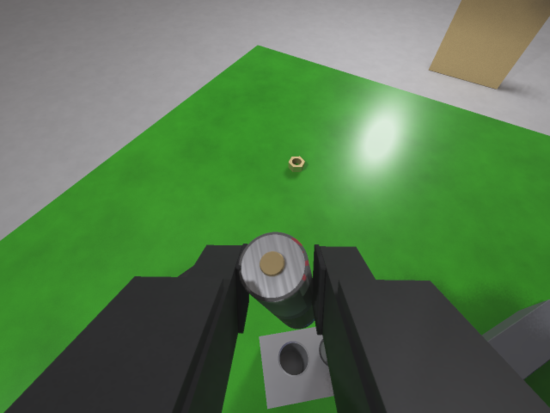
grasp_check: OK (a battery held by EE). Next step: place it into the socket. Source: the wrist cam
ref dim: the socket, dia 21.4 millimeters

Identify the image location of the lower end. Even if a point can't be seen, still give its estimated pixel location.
[297, 306]
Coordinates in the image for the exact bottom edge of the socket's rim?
[294, 375]
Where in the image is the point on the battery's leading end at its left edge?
[277, 307]
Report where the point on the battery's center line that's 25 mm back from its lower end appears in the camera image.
[291, 296]
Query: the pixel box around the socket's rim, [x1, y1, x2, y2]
[279, 342, 308, 375]
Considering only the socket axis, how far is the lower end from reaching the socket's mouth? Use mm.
Hard to tell from nearly end-on: about 74 to 98 mm. A side view would settle it.
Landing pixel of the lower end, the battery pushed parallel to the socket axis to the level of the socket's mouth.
[287, 340]
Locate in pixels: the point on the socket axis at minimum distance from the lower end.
[307, 333]
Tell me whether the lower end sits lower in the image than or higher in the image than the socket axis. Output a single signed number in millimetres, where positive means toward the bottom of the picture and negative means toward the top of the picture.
-12
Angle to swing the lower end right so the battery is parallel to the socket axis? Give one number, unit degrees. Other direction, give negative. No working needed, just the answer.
-11.0
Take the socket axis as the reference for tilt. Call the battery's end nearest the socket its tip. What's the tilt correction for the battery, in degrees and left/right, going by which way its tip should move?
11.0° left
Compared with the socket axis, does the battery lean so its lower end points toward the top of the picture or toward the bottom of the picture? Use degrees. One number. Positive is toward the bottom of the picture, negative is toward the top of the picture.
-5.7
